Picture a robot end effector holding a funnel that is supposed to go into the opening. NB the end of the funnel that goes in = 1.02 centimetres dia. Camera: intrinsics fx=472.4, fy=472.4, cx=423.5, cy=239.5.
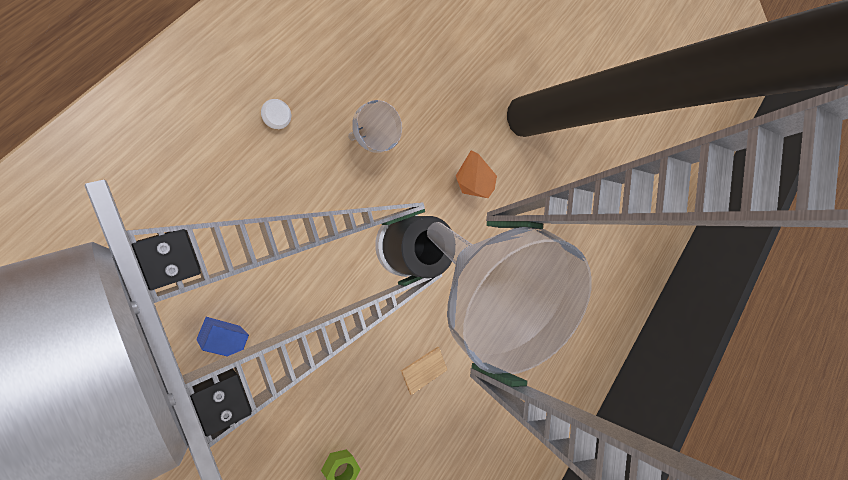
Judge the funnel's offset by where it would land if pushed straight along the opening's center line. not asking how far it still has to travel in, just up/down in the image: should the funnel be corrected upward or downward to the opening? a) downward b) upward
a
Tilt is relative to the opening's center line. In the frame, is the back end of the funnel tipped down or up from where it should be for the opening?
down
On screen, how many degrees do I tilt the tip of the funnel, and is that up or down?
20°, down
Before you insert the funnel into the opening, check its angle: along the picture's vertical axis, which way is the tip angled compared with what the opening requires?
Up
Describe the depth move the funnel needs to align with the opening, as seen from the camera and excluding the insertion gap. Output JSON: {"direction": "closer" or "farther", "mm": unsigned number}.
{"direction": "farther", "mm": 5.3}
